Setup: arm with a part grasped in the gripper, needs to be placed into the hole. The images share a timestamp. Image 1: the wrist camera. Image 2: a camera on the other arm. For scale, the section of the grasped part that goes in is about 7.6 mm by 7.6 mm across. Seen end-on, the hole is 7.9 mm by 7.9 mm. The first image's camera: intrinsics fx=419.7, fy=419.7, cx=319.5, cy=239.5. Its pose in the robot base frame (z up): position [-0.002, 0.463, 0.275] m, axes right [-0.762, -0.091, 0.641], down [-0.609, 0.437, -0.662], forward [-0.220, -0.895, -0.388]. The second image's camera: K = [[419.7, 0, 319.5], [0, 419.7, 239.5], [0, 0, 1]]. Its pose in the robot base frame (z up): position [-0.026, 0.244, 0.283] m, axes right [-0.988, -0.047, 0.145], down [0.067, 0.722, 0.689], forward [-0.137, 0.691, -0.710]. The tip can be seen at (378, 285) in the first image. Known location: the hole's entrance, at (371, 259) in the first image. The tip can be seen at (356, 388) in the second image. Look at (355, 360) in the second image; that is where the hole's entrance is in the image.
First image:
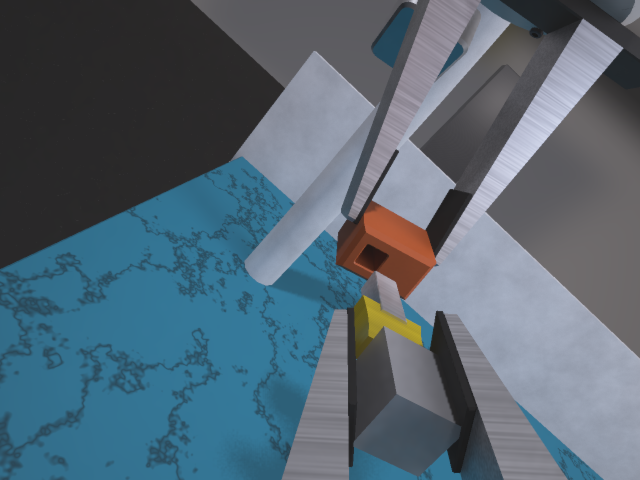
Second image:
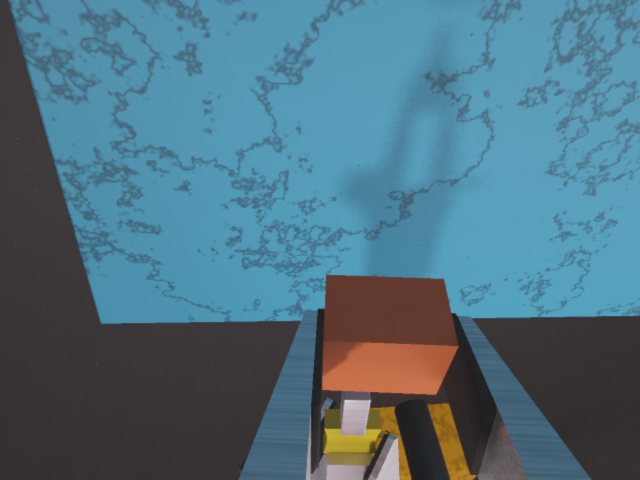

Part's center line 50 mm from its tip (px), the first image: (405, 422)
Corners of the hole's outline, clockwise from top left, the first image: (367, 244), (388, 255), (374, 273), (354, 262)
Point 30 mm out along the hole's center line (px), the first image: (375, 319)
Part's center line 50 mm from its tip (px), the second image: (346, 463)
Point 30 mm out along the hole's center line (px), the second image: (348, 408)
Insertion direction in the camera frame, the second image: [0.01, -0.70, -0.71]
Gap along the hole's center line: 14.7 mm
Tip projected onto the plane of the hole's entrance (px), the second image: (360, 363)
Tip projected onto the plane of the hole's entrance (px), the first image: (376, 259)
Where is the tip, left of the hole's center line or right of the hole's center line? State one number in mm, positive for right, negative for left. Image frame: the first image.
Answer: +1.5
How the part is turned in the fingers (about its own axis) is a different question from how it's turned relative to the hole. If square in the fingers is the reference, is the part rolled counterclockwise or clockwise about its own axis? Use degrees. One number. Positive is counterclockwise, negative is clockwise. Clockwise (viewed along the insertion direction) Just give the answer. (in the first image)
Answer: -30
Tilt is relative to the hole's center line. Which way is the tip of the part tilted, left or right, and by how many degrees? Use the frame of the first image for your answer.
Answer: Left, 3 degrees
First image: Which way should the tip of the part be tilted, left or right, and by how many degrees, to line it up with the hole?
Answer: Right, 3 degrees
